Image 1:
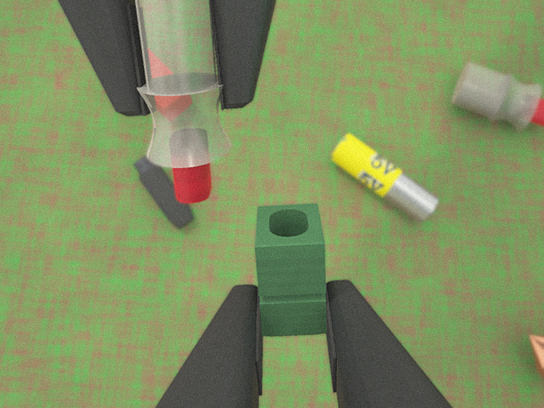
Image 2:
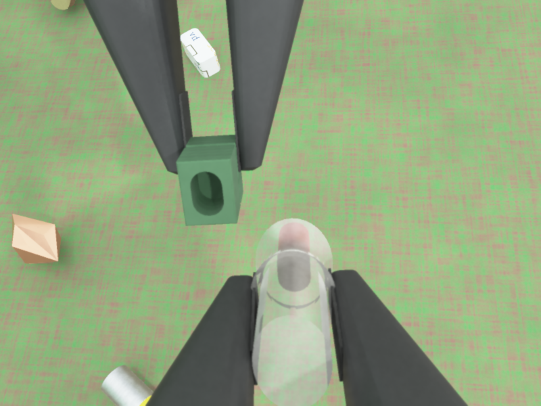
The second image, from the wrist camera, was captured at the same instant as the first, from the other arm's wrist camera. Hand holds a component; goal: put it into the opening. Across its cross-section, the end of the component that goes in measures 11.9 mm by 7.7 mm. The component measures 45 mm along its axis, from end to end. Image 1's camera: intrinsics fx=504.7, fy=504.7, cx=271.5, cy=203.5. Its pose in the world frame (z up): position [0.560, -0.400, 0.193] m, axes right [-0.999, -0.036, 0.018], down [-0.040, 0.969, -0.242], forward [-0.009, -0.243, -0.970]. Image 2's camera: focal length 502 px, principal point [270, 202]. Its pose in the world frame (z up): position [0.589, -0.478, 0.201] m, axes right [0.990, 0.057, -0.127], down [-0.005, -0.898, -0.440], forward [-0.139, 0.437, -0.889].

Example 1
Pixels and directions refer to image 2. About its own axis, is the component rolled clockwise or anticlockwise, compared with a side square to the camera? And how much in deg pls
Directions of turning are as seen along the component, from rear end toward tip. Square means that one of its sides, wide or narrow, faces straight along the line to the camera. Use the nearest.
3.5° anticlockwise

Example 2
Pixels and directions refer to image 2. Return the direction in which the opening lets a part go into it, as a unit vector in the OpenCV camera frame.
[0.02, -0.41, 0.91]

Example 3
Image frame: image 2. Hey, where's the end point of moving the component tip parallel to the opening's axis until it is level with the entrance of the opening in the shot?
[294, 238]

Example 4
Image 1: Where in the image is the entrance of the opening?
[288, 222]

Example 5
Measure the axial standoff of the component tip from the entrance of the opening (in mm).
1

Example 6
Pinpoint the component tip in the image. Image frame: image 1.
[194, 193]

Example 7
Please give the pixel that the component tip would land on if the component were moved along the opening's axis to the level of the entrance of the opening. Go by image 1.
[195, 199]

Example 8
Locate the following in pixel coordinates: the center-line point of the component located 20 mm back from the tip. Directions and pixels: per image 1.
[185, 108]

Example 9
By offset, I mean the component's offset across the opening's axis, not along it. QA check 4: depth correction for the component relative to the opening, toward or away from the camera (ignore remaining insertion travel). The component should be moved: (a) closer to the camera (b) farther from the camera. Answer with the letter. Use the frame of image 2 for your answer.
a

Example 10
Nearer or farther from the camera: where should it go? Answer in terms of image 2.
nearer

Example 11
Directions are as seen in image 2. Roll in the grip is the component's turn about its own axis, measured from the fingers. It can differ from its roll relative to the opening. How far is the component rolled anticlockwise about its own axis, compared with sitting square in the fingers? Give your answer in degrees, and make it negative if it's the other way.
0.0

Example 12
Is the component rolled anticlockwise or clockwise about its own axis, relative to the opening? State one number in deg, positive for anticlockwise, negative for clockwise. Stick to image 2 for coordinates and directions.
0.0

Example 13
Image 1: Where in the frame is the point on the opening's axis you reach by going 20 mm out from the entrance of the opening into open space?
[283, 129]

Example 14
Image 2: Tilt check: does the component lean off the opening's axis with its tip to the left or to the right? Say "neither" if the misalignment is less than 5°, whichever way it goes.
neither

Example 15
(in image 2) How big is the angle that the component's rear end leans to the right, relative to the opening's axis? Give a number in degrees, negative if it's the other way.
-1.3

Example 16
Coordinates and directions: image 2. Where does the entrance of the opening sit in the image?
[207, 194]

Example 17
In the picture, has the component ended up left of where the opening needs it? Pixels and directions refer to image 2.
No

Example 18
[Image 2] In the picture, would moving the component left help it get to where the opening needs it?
Yes

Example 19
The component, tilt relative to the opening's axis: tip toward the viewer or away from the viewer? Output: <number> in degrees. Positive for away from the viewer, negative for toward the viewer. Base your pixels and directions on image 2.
-1.4

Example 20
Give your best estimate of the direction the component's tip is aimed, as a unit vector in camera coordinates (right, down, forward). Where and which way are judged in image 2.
[0.05, -0.42, 0.90]

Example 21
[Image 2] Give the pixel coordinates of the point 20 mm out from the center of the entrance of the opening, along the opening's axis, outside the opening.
[194, 230]

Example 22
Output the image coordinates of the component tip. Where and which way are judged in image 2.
[294, 241]

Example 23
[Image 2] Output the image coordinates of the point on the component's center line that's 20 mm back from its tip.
[293, 285]
